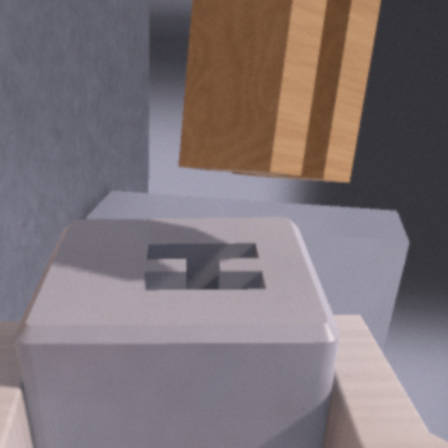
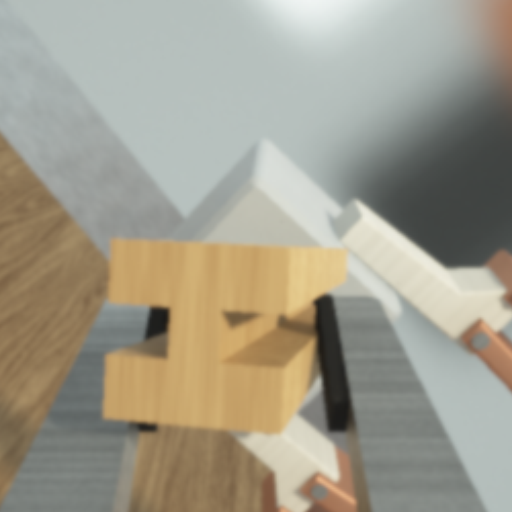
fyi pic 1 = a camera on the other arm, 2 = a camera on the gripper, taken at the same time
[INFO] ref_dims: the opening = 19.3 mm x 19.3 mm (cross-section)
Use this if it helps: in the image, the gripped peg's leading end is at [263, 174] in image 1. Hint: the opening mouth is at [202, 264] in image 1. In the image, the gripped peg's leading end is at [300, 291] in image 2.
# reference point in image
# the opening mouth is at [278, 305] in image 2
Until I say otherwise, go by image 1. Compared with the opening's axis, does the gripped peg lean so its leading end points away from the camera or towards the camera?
Towards

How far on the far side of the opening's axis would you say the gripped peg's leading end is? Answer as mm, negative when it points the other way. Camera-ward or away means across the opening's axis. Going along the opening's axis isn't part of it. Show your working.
Image 1: leading end at [263, 174], opening at [202, 264]
Image 2: leading end at [300, 291], opening at [278, 305]
Let g be the gap along the axis, d the offset away from image 1's camera, and s the offset to the right in image 1
s ≈ 9.2 mm
In image 1 it looks 13.8 mm out along the axis: 0.92 g + 0.39 d - 0.02 s = 13.8
In image 2 it looks -3.2 mm out along the axis: 0.34 g - 0.68 d - 0.65 s = -3.2
Solving: g = 14.0 mm, d = 2.9 mm
Answer: +2.9

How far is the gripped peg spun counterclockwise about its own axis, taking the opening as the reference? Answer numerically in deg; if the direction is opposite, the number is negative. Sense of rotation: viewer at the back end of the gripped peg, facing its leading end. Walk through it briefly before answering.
Across its leading end, its midline runs from [220, 172] to [312, 177]
Matched to the opening, that would run from [203, 169] to [323, 180]
So it's rolled about 48° clockwise
Answer: -48

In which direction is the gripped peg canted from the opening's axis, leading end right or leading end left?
Left

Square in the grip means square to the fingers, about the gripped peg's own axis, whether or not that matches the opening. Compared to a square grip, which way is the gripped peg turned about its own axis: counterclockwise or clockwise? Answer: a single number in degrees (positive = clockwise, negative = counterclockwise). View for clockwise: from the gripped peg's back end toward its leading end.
+3
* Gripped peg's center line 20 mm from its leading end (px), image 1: [281, 29]
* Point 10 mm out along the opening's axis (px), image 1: [203, 205]
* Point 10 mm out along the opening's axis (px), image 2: [278, 321]
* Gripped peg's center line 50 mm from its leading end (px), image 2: [260, 307]
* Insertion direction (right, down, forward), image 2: [0.05, -0.29, 0.96]
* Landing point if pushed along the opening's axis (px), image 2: [299, 271]
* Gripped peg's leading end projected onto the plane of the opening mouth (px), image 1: [257, 259]

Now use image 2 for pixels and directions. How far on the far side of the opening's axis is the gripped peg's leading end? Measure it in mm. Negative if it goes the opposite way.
-8.3
